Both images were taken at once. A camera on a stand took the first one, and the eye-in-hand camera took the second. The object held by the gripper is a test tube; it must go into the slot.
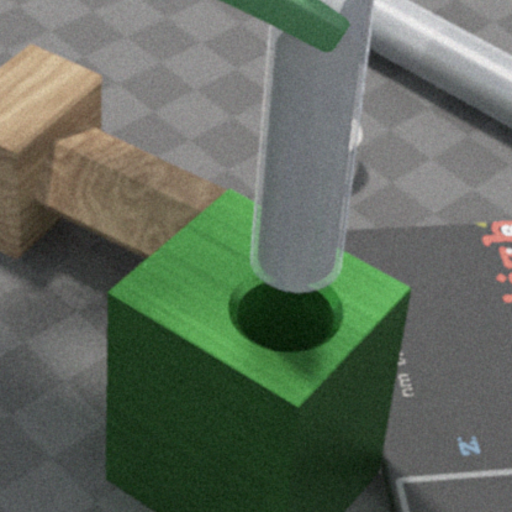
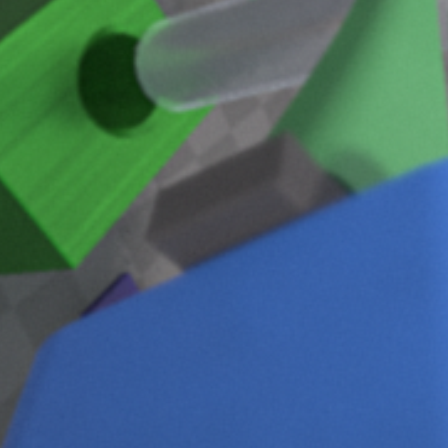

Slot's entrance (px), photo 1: (286, 309)
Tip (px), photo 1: (295, 264)
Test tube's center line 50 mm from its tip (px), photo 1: (314, 80)
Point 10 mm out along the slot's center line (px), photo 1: (289, 278)
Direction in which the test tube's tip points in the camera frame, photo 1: [-0.09, 0.81, 0.57]
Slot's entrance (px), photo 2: (127, 79)
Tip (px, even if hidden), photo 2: (174, 65)
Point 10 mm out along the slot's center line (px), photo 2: (158, 72)
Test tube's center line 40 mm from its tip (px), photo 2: (304, 29)
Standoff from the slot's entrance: 15 mm
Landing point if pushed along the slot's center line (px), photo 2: (129, 75)
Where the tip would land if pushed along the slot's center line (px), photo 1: (290, 310)
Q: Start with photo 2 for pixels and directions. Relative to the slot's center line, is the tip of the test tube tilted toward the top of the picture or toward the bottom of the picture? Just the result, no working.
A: Down
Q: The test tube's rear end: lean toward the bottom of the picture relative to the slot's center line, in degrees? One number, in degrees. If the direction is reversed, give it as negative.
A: -1.7
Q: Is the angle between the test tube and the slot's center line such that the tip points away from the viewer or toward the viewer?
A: Away
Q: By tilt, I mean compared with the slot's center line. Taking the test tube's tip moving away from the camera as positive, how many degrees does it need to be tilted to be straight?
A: -3.5°
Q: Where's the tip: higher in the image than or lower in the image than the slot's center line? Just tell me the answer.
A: Higher
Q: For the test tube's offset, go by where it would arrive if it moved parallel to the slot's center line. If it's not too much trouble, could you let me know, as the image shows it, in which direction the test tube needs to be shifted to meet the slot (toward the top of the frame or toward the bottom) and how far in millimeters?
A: Toward the bottom of the frame, 1 mm
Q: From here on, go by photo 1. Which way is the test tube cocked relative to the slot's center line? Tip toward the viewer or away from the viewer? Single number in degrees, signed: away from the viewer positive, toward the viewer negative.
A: -3.8
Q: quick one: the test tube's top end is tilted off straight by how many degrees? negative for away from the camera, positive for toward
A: -3.8°
